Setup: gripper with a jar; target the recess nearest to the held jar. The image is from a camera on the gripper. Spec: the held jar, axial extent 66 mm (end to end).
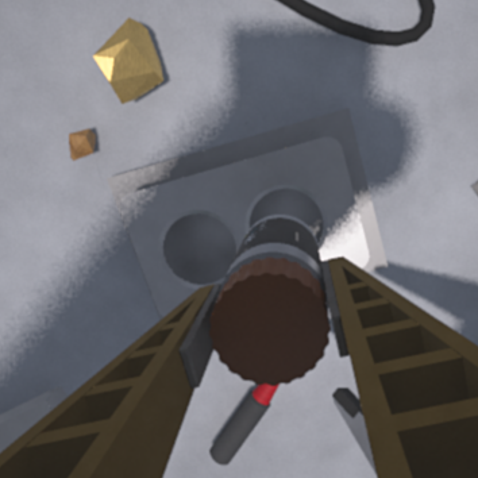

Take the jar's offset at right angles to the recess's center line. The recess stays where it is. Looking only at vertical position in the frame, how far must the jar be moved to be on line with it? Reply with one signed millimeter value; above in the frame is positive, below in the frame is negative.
-2.1 mm
